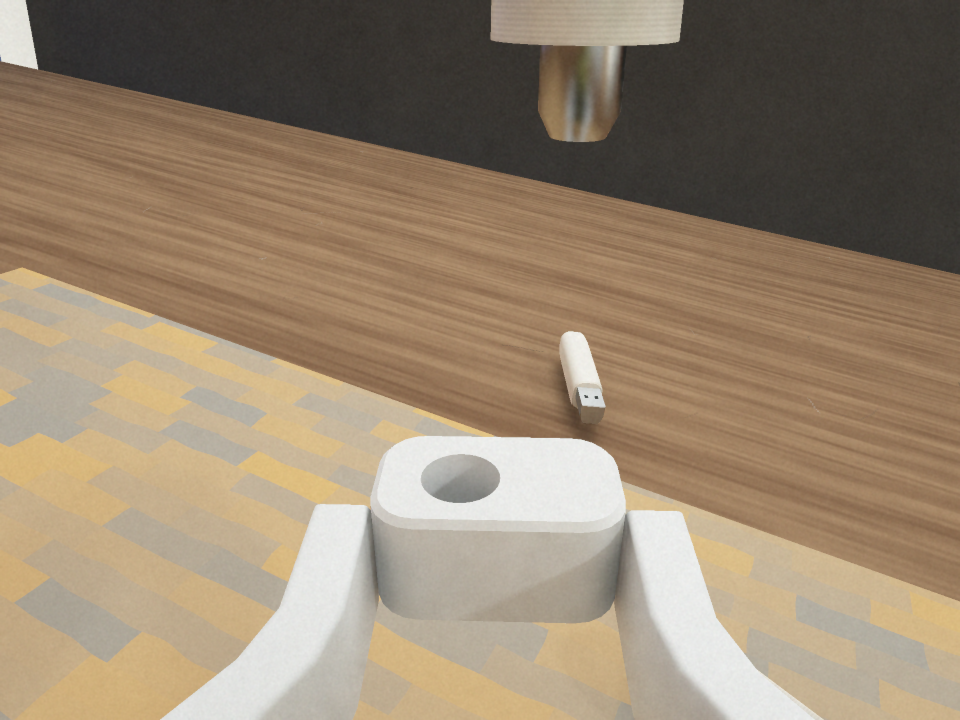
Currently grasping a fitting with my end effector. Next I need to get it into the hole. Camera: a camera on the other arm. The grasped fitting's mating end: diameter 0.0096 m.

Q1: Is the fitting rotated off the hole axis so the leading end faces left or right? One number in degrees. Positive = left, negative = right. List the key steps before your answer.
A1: Leading end at [577, 136]
10 mm back along its center line: [583, 43]
If it were straight, that would be at [583, 43]
The difference has a component of 0.0 px right
At about 9.03 px/mm, that's 0.0 / 9.03 = 0.0 mm
Its rear end leans asin(0.0 / 10) = 0° that way
=> 0

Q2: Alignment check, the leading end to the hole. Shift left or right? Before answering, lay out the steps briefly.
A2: Leading end at [577, 136], hole at [460, 477]
Gap along the axis ≈ 40.6 mm
Pushed straight in, it lands at [559, 425]
Its miss has a component of 97.4 px right
Scale that way ≈ 7.29 px/mm
Offset = 97.4 / 7.29 = 13.4 mm
=> Left

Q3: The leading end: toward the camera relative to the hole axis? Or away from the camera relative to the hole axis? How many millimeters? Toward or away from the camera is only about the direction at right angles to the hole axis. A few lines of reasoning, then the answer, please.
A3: Leading end at [577, 136], hole at [460, 477]
Gap along the axis ≈ 40.6 mm
Pushed straight in, it lands at [559, 425]
Its miss has a component of 54.7 px away from the camera
Scale that way ≈ 4.22 px/mm
Offset = 54.7 / 4.22 = 13.0 mm
=> Away, 13.0 mm

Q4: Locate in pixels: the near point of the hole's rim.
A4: [457, 503]

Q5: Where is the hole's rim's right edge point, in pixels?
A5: [500, 478]

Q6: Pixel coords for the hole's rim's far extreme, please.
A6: [463, 454]

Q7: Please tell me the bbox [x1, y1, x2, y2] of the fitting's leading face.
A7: [549, 131, 605, 141]

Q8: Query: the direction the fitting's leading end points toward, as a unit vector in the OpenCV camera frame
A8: [0.00, 0.88, 0.47]
